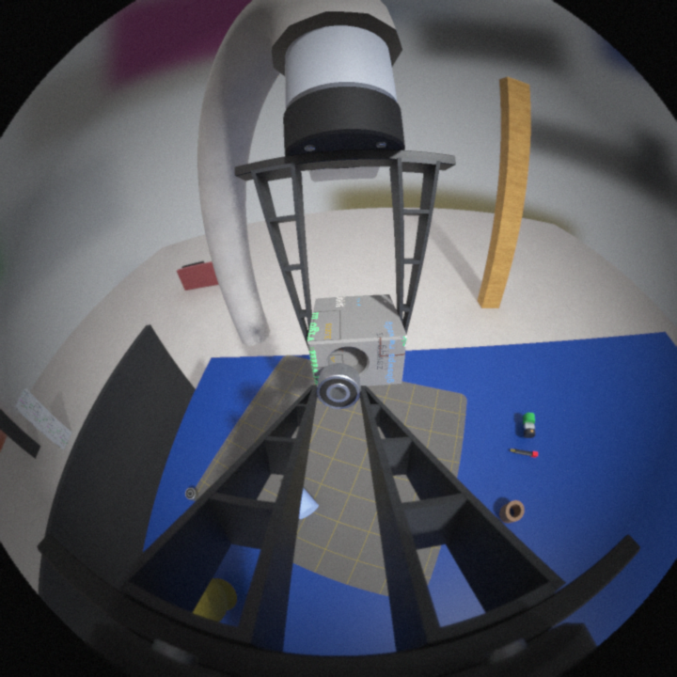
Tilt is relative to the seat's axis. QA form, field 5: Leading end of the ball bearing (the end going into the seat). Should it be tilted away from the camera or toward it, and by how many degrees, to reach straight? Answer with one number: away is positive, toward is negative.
-7°
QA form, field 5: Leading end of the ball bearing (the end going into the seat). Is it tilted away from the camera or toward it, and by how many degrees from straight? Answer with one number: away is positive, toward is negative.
7°
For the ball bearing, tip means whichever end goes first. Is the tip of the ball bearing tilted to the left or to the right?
The tip is tilted to the right.
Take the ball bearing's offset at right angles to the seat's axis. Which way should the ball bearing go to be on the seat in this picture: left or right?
right
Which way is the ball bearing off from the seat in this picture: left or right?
left
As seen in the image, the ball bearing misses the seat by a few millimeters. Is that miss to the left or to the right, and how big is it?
To the left, 4.5 mm
